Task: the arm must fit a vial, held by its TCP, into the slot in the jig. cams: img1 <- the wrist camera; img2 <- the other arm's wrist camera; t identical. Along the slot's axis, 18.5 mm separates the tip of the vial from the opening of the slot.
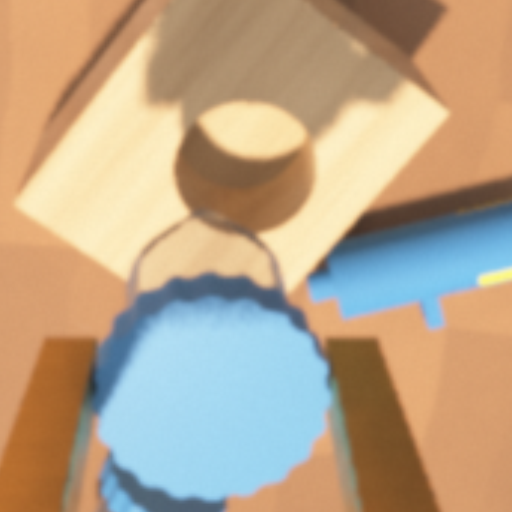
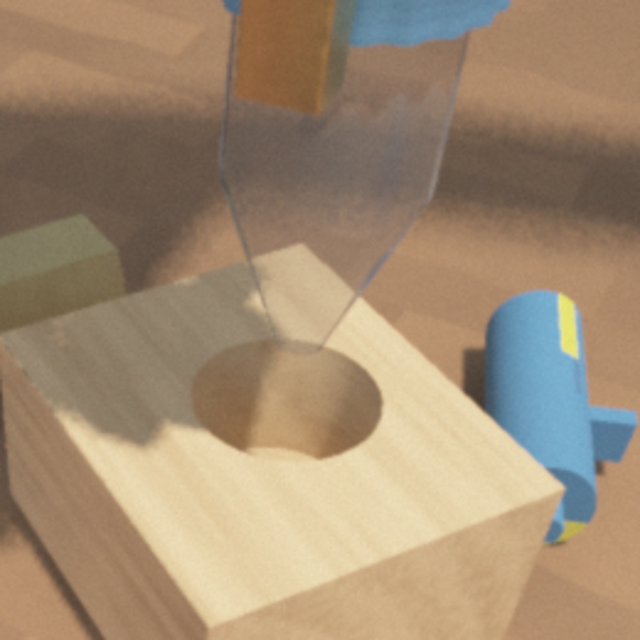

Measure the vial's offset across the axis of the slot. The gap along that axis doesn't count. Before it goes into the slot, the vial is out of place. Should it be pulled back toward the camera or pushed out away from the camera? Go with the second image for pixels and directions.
Pushed out
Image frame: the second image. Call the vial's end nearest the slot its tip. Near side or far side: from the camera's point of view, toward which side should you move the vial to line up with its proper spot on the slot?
Far side
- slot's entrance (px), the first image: (245, 170)
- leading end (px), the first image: (202, 224)
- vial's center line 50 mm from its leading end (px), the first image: (210, 376)
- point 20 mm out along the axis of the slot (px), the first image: (250, 212)
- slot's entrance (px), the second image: (286, 397)
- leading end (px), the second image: (299, 341)
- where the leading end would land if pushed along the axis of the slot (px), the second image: (284, 437)
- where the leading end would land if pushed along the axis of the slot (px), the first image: (201, 184)
